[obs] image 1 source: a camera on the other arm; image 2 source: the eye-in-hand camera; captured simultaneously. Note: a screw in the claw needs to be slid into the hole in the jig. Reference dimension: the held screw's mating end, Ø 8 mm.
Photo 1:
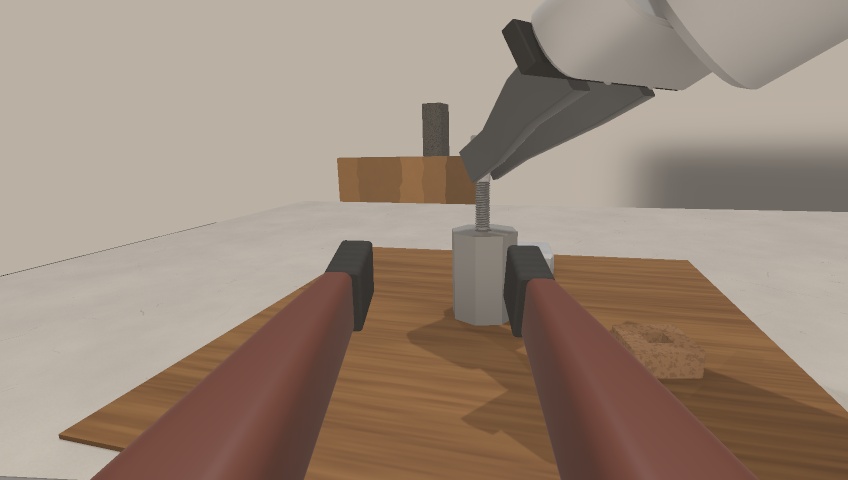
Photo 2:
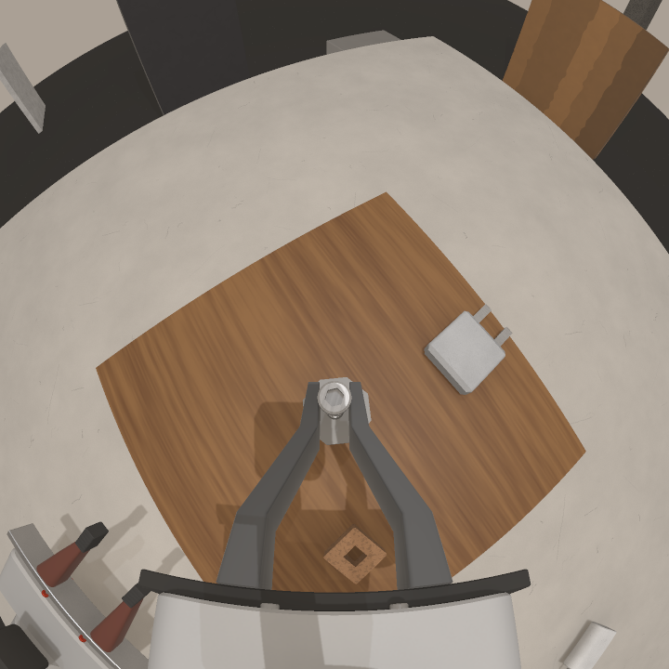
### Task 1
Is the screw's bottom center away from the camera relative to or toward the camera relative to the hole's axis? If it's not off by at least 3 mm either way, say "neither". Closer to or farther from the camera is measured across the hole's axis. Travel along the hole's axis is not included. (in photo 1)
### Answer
neither
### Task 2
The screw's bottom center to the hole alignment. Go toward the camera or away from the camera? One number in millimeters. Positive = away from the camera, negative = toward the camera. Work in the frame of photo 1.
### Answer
0.1
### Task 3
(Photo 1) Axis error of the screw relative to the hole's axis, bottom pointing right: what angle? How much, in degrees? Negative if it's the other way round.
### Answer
0
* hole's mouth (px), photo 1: (483, 230)
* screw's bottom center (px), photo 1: (482, 228)
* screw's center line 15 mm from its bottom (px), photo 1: (482, 200)
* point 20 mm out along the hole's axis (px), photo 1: (483, 192)
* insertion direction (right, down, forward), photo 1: [0.03, 0.97, 0.22]
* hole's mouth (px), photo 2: (335, 410)
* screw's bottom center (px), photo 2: (334, 410)
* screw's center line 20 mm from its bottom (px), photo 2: (334, 405)
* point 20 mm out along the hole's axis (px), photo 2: (335, 406)
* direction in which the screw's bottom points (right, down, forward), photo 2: [0.00, 0.31, 0.95]
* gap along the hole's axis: 1.0 mm
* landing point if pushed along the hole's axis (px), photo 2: (334, 410)
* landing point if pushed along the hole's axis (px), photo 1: (482, 230)
